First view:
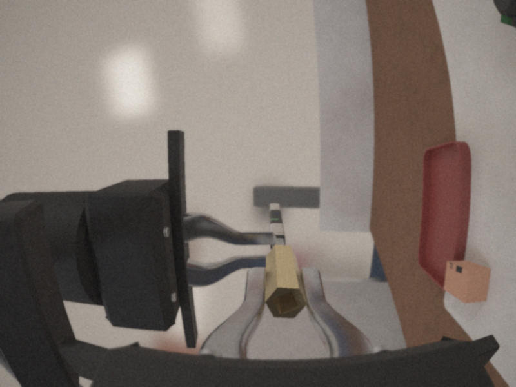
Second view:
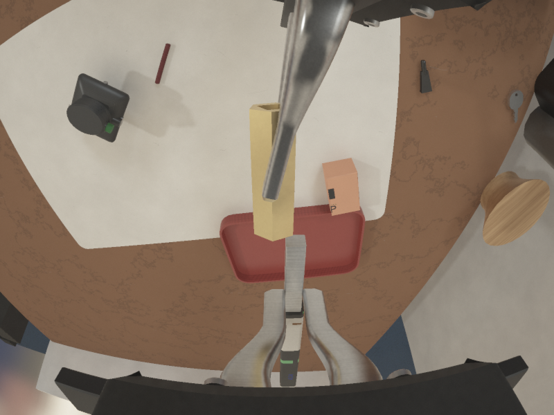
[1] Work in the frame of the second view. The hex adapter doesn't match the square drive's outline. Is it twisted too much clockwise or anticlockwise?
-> anticlockwise
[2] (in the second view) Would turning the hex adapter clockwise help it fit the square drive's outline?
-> Yes.
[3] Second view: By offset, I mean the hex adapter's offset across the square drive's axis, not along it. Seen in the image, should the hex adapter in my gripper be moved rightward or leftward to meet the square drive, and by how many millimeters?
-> Rightward, 6.7 mm
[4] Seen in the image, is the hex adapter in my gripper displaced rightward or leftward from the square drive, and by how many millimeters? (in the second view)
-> Leftward, 6.7 mm
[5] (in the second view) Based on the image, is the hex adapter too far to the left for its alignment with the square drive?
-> Yes
